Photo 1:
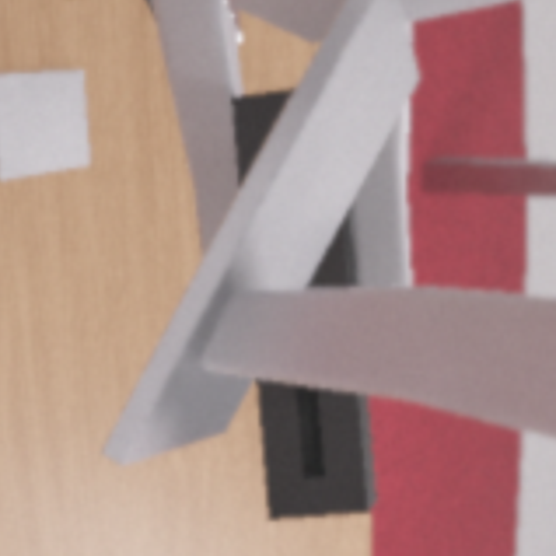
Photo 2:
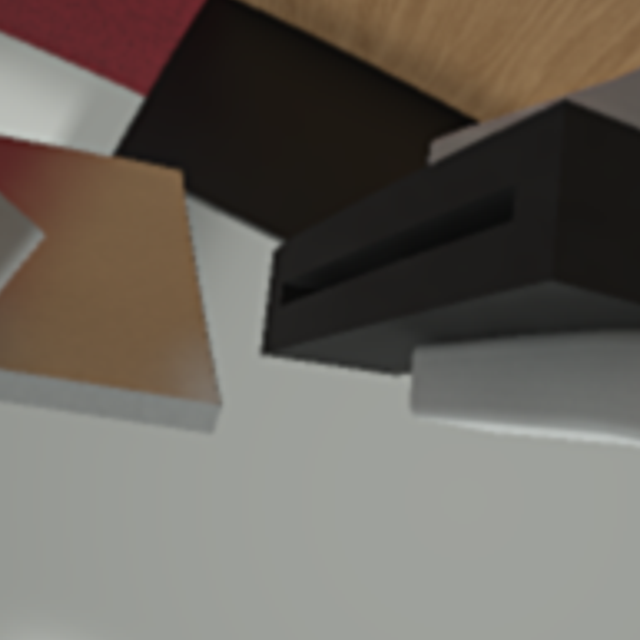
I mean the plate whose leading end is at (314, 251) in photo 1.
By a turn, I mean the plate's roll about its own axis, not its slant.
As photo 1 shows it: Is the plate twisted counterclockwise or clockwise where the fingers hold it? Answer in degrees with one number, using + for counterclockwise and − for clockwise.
-26.2
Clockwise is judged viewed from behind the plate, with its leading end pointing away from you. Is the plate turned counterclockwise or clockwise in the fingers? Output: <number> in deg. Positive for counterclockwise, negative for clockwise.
-26.2
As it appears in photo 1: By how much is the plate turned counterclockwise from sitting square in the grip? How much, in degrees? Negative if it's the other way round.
-26.2
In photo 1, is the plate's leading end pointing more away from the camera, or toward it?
Away
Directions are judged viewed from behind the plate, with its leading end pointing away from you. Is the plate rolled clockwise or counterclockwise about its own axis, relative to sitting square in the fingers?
Clockwise
